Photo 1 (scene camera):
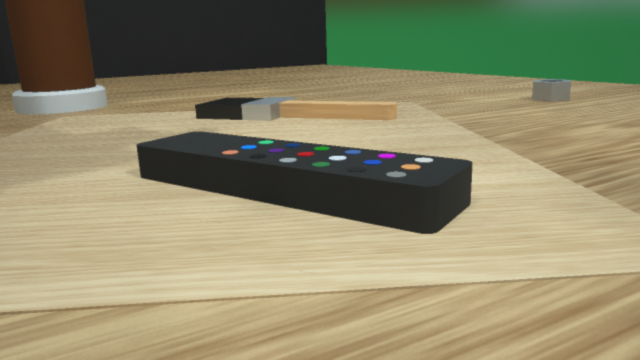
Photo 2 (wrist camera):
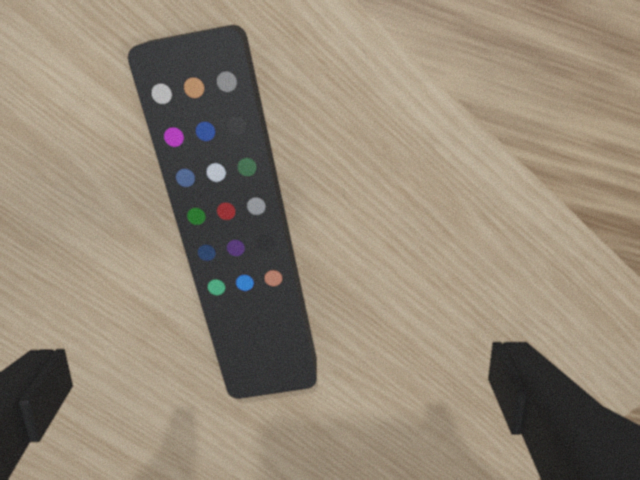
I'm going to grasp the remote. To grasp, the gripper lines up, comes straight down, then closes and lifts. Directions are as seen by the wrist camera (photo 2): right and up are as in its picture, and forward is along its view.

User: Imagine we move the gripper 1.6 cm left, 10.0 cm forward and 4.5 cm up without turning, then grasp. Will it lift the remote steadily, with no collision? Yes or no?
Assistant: Yes
